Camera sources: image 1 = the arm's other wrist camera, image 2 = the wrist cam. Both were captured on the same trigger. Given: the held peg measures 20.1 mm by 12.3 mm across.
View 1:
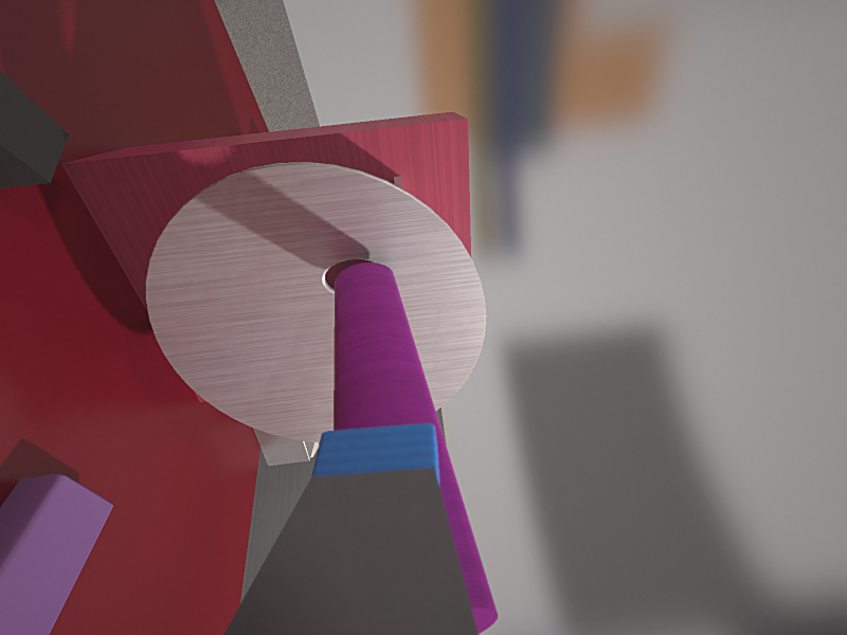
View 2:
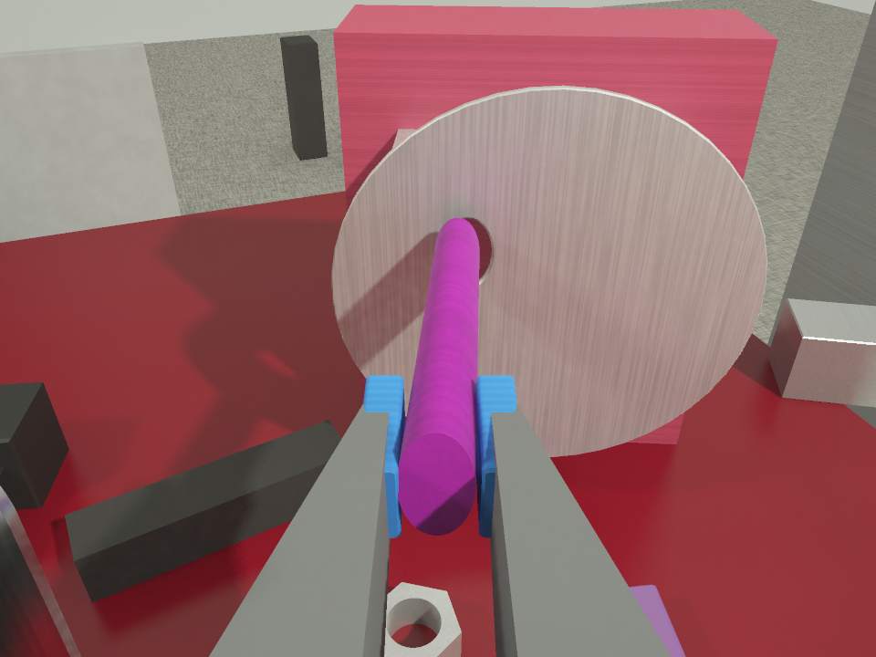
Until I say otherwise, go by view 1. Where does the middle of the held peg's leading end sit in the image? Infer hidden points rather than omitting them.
x=364, y=279

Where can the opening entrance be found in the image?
x=355, y=278

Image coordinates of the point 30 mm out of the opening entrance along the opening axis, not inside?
x=346, y=324

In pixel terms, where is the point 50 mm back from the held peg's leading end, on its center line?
x=378, y=375

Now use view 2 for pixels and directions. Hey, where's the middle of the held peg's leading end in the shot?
x=457, y=252

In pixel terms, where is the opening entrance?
x=466, y=254

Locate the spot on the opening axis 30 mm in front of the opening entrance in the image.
x=463, y=311

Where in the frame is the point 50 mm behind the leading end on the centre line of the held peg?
x=449, y=338

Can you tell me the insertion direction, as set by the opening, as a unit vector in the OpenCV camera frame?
[0.06, -0.56, 0.83]

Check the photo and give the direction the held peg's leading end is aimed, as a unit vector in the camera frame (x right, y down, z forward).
[0.05, -0.45, 0.89]

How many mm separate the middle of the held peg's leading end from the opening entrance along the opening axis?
7.3 mm

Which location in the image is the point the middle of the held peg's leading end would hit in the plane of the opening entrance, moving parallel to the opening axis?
x=458, y=240

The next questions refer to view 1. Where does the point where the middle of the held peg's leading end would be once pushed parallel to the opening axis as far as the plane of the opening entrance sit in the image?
x=365, y=270

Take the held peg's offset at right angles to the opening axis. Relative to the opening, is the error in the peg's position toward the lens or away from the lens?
Toward the lens

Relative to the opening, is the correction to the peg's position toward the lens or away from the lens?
Away from the lens

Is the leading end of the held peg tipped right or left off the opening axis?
left

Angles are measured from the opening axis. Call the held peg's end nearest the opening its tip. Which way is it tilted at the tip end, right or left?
left

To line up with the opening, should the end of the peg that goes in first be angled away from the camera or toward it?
toward

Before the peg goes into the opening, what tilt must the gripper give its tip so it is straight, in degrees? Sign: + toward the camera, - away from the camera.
+2°

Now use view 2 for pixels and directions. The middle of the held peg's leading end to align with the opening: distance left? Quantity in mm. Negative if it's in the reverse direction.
-2.8

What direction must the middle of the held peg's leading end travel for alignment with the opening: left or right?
right

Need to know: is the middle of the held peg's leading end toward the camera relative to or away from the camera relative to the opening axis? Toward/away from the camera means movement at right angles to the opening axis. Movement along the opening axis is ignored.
toward

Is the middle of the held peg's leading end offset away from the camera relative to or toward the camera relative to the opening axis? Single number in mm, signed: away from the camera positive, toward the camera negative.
-4.3
